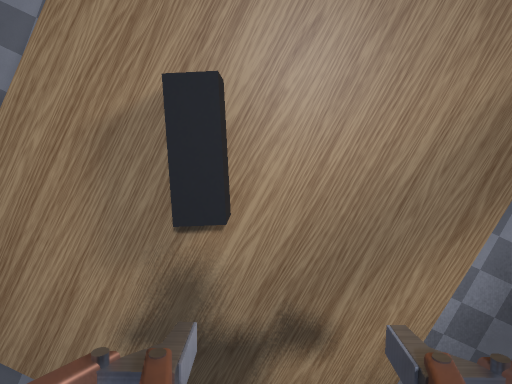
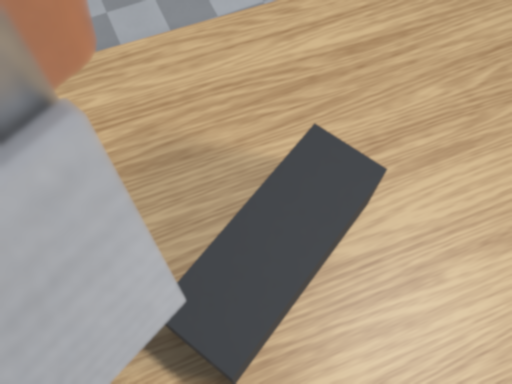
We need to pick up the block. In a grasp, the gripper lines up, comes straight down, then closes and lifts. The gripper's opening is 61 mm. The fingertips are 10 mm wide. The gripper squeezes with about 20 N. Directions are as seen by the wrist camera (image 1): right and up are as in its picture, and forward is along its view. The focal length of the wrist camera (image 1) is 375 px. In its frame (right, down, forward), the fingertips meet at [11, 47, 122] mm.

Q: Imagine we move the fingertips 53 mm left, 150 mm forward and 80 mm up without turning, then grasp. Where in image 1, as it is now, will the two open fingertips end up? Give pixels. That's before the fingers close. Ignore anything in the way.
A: [156, 147] and [240, 147]

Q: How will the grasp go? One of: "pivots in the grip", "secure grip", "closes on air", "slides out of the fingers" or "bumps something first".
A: secure grip
